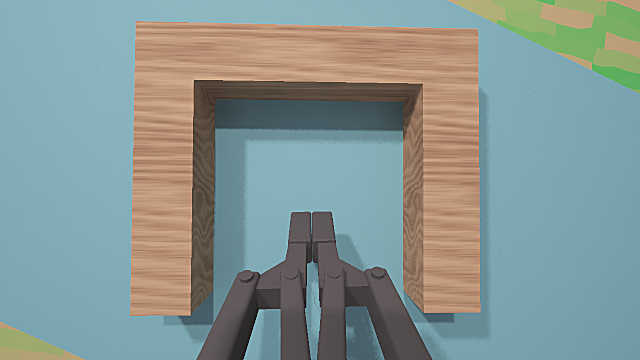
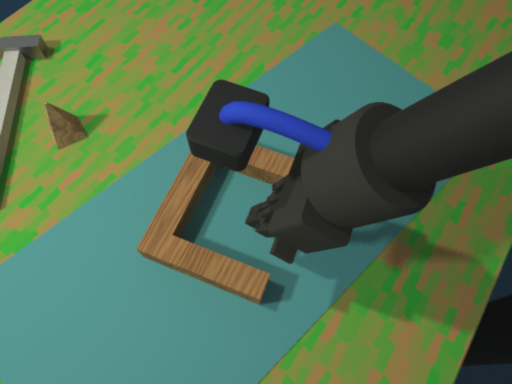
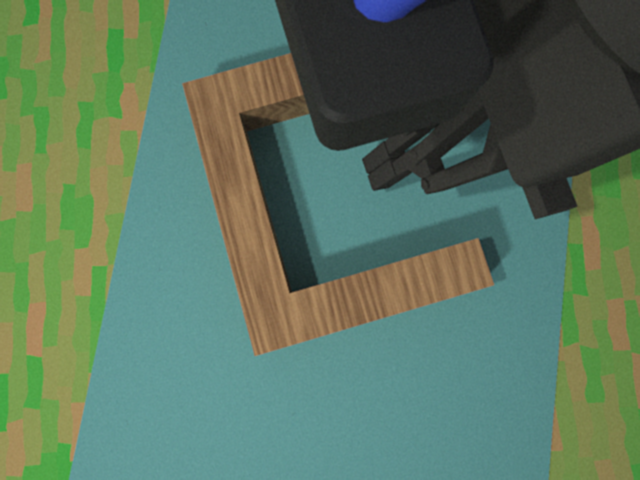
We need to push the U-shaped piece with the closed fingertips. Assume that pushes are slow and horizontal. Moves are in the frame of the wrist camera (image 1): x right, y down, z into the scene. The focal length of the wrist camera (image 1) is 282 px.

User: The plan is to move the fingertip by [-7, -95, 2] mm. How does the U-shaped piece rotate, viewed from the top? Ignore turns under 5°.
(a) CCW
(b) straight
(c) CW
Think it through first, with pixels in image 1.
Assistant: The push goes from [311, 222] to [296, 27].
In image 1, it goes mostly up.
The center of mass is at [309, 140].
The push's line passes through the center of mass.
Pushing up, through the center of mass, slides it with almost no turn.
Answer: b
